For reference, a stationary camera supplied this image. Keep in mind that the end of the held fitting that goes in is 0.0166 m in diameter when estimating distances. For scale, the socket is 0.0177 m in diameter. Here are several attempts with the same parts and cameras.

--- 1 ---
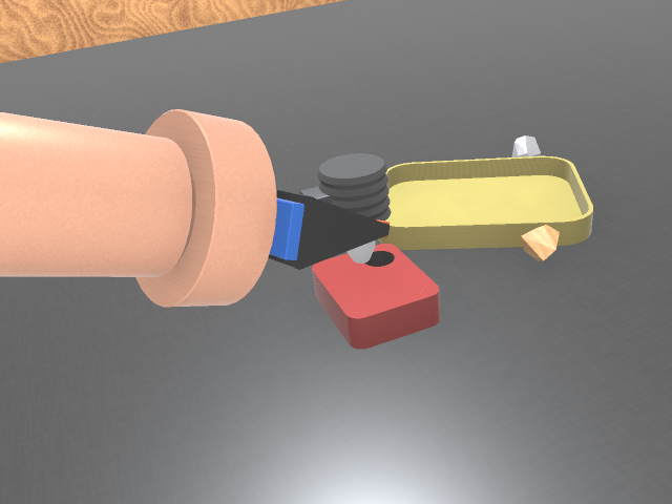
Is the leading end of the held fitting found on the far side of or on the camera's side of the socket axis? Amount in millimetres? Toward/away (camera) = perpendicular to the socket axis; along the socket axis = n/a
9.1 mm to the camera's side
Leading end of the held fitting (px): (361, 259)
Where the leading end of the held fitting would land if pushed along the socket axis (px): (362, 268)

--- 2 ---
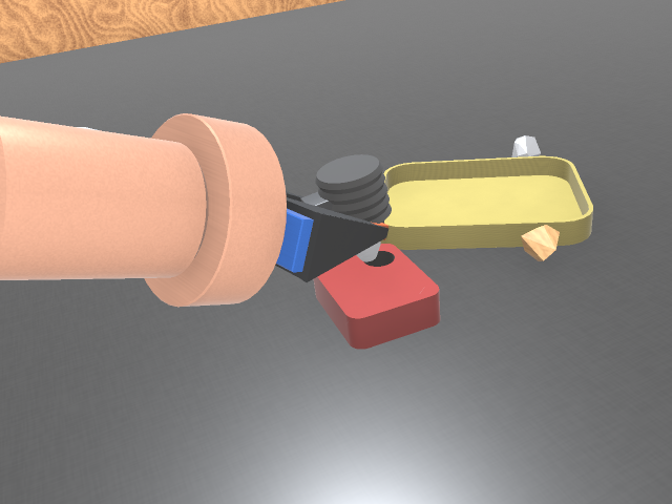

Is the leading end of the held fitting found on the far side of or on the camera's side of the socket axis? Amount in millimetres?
2.2 mm to the camera's side
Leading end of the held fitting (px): (368, 257)
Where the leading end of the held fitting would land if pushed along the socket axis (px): (369, 261)

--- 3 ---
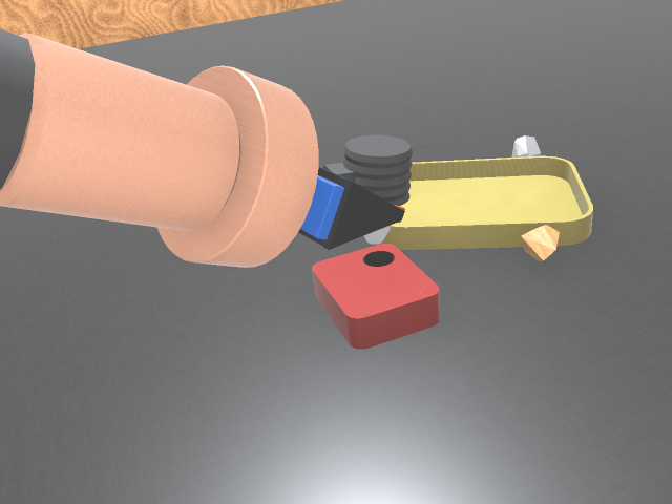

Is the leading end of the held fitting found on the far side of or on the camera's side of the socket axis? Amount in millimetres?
1.2 mm to the camera's side
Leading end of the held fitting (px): (374, 240)
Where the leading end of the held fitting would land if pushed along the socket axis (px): (376, 259)

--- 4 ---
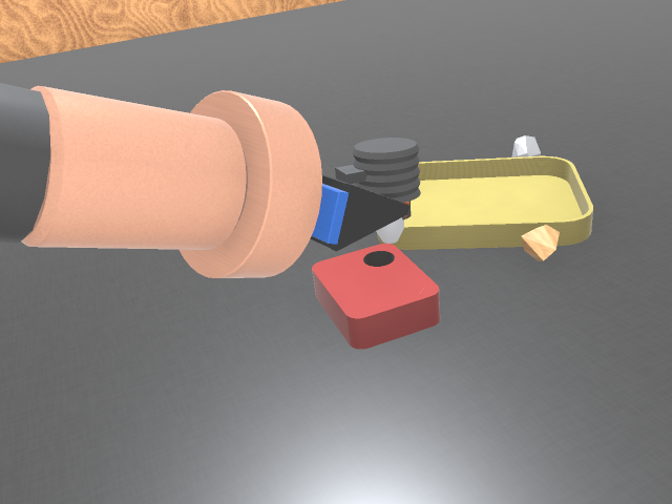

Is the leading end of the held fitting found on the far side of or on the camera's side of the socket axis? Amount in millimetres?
6.4 mm to the far side
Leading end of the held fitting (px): (390, 240)
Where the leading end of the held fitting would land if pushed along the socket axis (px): (391, 251)

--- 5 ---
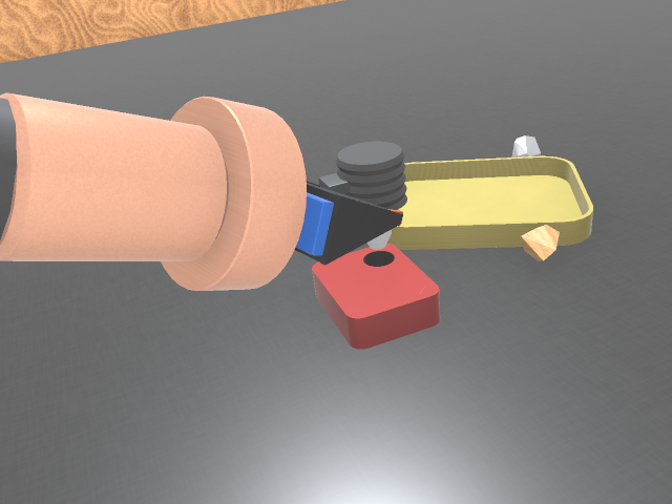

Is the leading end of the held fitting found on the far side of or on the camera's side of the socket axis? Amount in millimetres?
0.0 mm
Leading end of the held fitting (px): (377, 245)
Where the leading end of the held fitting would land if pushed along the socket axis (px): (378, 258)

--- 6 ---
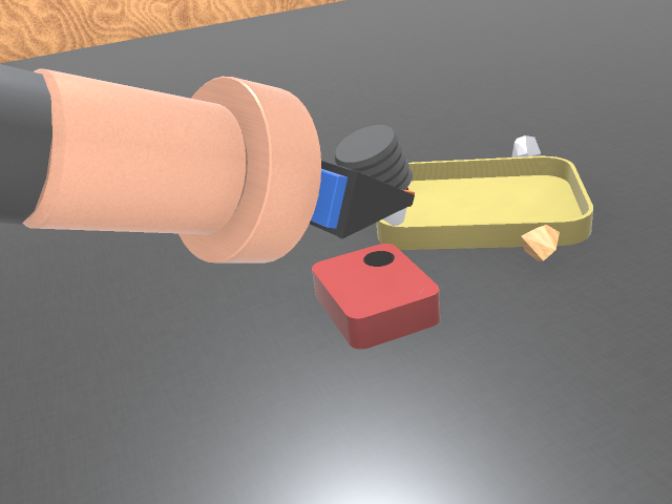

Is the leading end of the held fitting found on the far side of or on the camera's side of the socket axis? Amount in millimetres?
19.4 mm to the far side
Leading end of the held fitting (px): (397, 220)
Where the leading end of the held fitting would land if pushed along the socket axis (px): (398, 240)

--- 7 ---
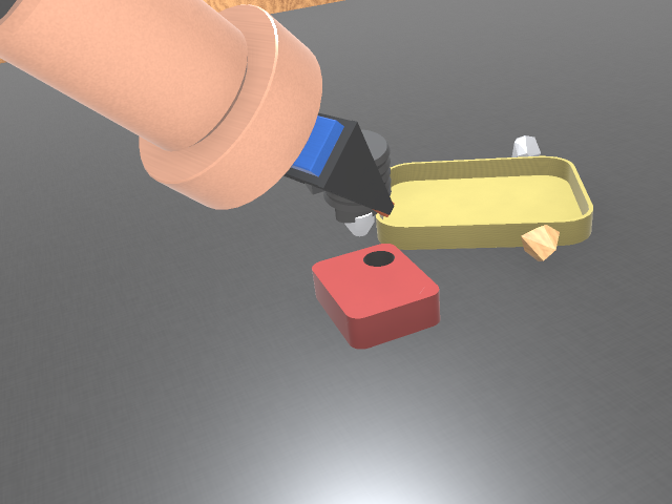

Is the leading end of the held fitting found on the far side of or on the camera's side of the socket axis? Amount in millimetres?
3.2 mm to the far side
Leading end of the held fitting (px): (360, 231)
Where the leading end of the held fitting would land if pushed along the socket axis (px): (362, 257)

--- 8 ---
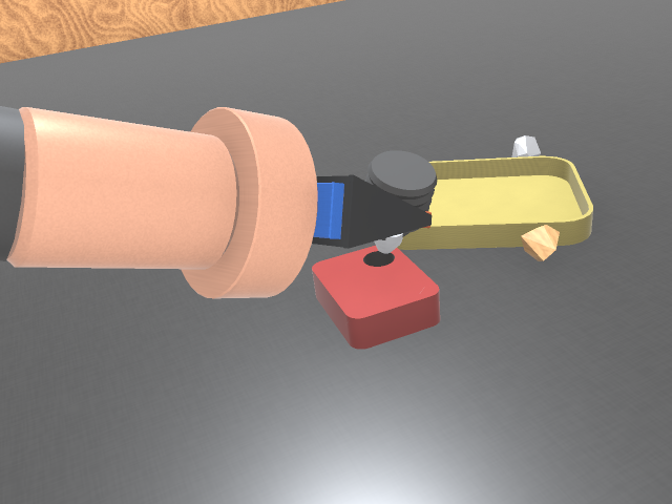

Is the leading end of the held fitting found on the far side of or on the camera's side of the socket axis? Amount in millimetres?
4.0 mm to the far side
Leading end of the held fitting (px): (384, 248)
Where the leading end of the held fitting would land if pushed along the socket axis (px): (385, 254)
